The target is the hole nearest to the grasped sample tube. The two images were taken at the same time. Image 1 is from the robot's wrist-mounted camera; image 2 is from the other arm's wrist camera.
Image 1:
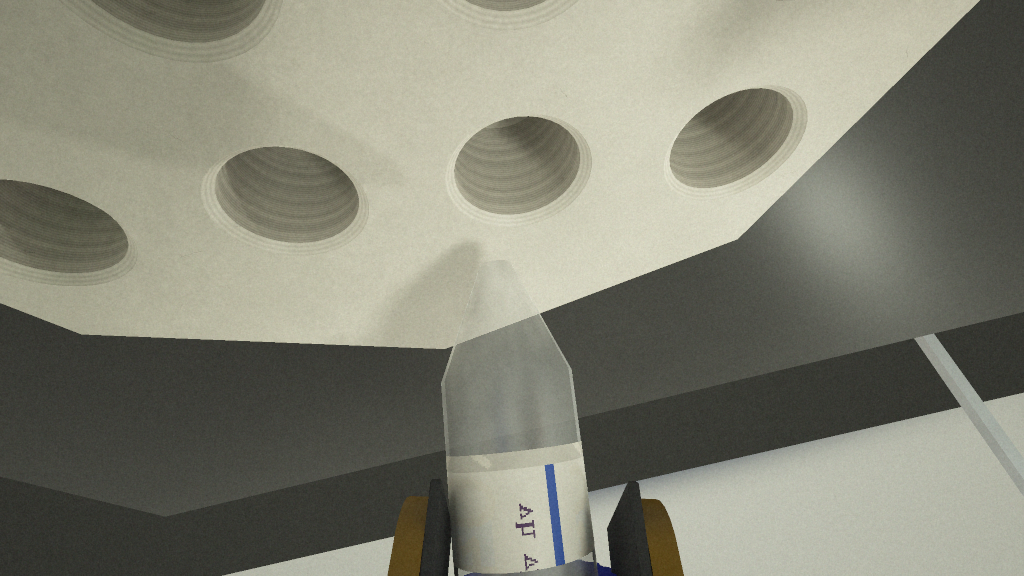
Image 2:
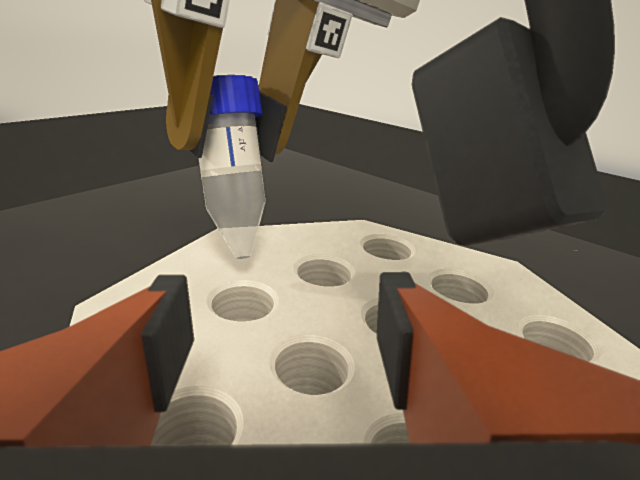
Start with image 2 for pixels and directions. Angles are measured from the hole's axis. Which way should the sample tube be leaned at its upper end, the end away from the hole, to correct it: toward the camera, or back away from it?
Toward the camera
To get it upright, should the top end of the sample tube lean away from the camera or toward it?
toward
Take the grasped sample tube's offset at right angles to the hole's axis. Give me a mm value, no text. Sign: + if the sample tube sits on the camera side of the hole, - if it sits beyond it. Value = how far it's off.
-13.9
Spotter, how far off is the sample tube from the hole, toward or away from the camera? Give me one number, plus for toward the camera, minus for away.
-13.9 mm
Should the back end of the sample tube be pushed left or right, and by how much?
Right, 8°
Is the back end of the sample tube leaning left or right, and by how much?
Left, 8°
